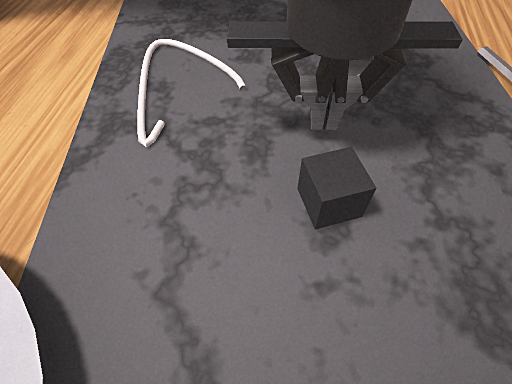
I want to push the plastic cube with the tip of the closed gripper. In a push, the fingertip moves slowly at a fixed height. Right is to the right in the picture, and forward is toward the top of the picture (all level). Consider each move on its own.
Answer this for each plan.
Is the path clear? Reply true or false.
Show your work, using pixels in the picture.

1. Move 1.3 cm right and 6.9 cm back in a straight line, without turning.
Path of the gripper's tip: [323, 121] to [357, 200]
Height above the table: 1.4 cm to 1.4 cm
After 3.4 cm, a finger hits the plastic cube at [345, 166].
Answer: false

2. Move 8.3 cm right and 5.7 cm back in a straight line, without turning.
Path of the gripper's tip: [323, 121] to [464, 182]
Height above the table: 1.4 cm to 1.4 cm
Nothing is in the way.
Answer: true

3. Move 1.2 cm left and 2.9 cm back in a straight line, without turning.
Path of the gripper's tip: [323, 121] to [309, 151]
Height above the table: 1.4 cm to 1.4 cm
Nothing is in the way.
Answer: true

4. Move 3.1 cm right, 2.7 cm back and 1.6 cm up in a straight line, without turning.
Path of the gripper's tip: [323, 121] to [379, 131]
Height above the table: 1.4 cm to 3.0 cm
Nothing is in the way.
Answer: true
